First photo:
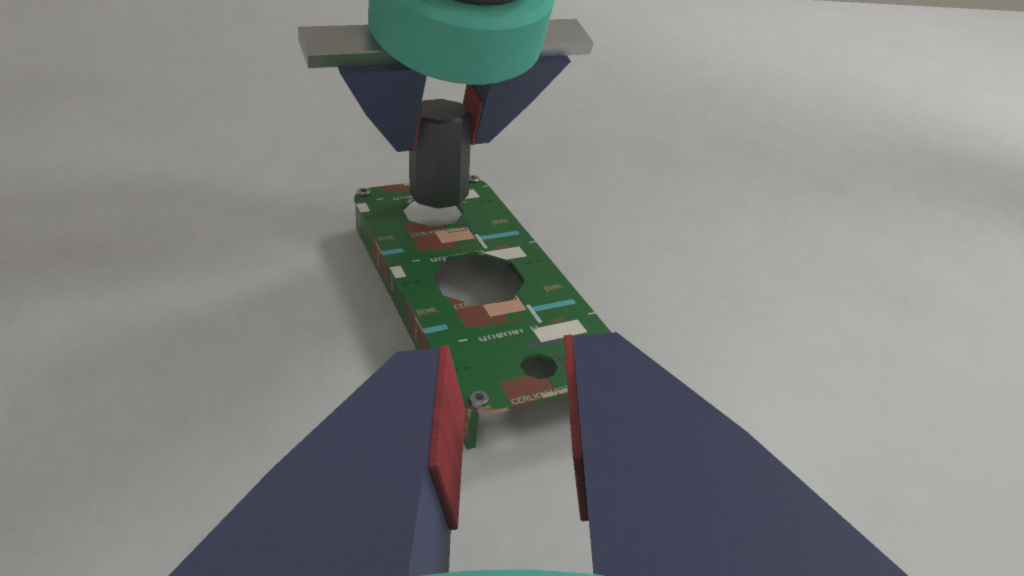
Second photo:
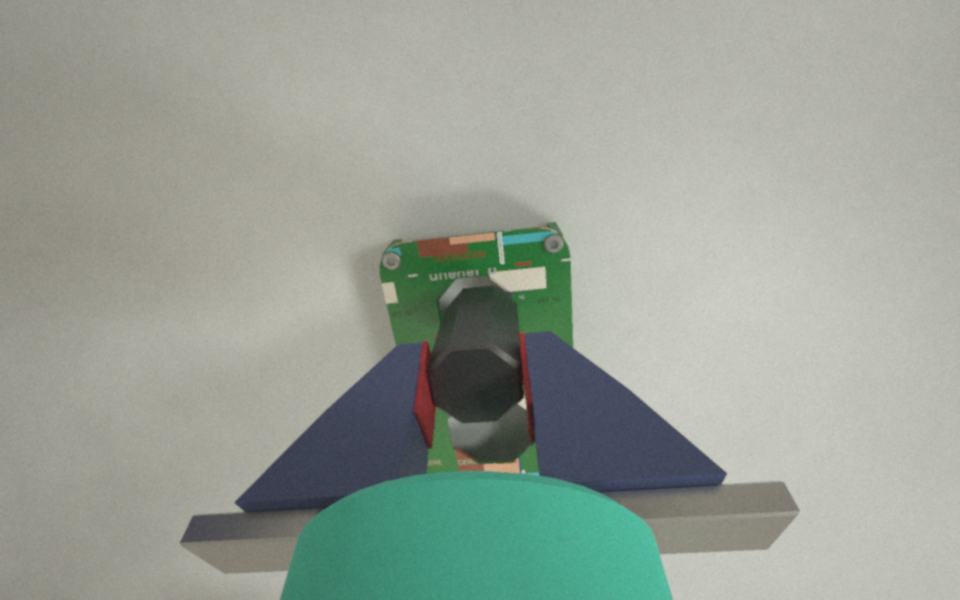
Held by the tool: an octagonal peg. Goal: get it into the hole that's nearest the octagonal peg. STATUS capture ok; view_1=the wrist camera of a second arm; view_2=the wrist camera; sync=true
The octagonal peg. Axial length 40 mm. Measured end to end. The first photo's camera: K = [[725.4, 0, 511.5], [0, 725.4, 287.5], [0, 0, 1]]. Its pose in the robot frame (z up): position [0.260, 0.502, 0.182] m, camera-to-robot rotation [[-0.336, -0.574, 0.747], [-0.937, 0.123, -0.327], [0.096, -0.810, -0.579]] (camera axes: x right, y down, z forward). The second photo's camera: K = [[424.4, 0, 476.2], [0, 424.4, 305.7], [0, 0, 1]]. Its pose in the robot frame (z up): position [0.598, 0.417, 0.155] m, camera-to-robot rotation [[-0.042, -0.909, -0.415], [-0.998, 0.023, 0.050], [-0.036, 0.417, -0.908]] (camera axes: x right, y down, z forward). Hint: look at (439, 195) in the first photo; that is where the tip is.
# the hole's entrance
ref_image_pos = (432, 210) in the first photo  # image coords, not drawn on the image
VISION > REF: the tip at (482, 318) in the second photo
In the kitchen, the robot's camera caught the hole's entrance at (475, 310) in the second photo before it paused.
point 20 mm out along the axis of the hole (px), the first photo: (434, 169)
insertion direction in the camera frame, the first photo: [-0.10, 0.81, 0.58]
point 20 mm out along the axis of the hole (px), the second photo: (472, 338)
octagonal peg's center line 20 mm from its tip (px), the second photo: (479, 347)
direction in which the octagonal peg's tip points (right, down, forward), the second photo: [0.06, -0.40, 0.91]
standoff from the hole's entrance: 6.8 mm
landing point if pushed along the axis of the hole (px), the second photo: (483, 310)
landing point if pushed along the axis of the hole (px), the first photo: (438, 209)
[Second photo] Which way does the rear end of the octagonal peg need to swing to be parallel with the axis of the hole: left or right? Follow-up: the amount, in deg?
right, 1.5 degrees
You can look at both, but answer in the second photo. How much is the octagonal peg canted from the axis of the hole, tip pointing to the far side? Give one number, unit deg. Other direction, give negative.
0.8
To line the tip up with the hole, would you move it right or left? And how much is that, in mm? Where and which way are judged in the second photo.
left, 2.7 mm
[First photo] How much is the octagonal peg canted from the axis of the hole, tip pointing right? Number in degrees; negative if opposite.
1.6
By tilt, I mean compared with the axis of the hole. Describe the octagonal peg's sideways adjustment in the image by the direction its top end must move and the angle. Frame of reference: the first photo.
Right, 1.6°
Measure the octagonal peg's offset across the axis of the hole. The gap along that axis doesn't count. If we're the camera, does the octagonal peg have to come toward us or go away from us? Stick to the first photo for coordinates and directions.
toward us
